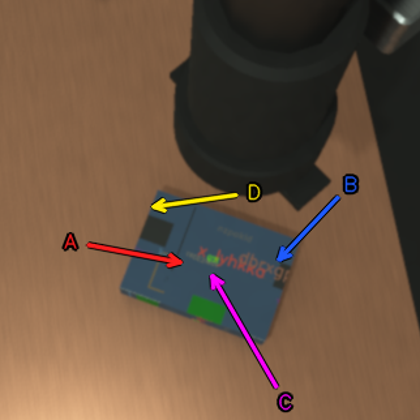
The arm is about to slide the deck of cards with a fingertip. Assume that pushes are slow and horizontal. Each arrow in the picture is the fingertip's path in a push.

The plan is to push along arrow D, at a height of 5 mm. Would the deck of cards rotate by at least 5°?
Yes

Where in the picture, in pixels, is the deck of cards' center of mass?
(209, 267)

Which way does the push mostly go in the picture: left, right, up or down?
left
